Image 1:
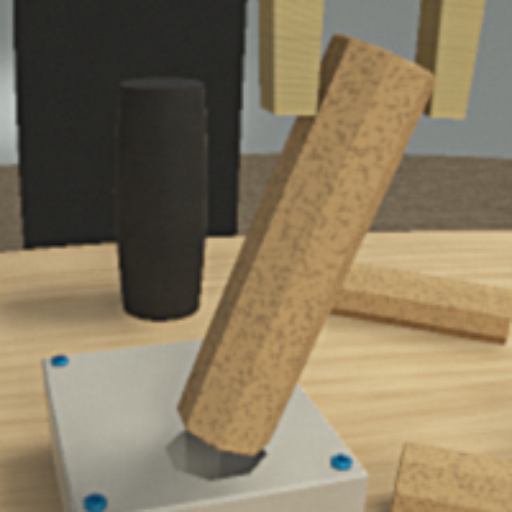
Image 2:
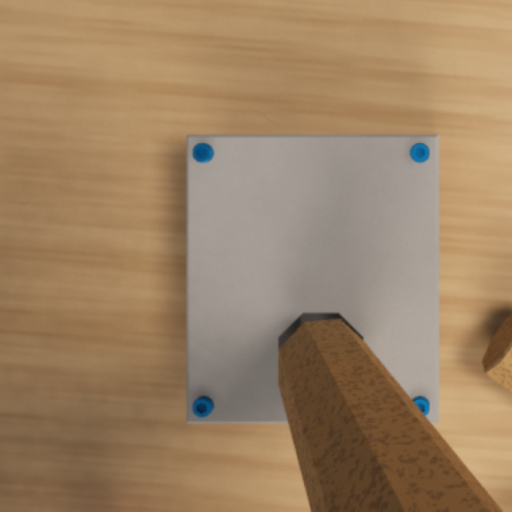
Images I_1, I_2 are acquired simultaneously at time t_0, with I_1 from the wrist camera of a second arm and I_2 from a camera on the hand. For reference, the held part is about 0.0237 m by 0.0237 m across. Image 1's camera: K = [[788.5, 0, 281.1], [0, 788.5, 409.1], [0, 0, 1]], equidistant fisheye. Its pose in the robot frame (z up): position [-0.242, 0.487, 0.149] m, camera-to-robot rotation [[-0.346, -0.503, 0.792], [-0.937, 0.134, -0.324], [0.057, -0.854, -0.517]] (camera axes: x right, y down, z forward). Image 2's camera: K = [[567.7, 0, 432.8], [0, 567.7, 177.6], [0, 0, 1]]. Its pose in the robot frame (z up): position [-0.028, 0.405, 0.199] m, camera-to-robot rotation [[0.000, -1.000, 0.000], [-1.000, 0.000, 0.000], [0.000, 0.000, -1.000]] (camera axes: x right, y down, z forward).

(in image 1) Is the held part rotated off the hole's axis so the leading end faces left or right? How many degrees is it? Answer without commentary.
left, 20°
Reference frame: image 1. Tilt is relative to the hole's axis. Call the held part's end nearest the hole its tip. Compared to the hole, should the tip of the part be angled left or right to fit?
Right.
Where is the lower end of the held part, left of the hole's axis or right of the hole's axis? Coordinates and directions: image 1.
right
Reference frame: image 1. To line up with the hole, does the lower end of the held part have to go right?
no
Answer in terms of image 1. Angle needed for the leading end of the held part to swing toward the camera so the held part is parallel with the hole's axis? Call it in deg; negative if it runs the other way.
-5
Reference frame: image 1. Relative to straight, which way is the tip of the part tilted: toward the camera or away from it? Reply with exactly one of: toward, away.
toward
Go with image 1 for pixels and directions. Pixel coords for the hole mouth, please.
(216, 450)
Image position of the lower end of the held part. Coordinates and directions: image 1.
(221, 428)
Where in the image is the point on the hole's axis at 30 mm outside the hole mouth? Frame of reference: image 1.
(217, 347)
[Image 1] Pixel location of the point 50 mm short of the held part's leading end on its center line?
(298, 251)
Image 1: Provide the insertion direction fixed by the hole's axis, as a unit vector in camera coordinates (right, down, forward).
[-0.06, 0.85, 0.52]
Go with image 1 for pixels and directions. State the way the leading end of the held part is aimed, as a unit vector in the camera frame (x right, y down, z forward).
[-0.39, 0.84, 0.39]
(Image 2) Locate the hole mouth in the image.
(320, 355)
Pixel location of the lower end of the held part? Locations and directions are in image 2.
(321, 361)
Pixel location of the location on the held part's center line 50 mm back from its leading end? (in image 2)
(363, 442)
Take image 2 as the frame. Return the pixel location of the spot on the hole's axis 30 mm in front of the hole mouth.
(295, 394)
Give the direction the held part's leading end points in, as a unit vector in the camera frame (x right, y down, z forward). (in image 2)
[-0.35, -0.02, 0.94]
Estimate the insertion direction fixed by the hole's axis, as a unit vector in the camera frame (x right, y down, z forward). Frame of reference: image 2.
[0.00, 0.00, 1.00]
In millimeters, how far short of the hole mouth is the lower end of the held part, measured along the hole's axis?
6 mm
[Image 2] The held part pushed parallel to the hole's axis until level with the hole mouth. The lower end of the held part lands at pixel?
(326, 354)
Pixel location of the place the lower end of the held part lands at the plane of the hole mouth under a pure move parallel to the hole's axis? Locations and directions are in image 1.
(221, 449)
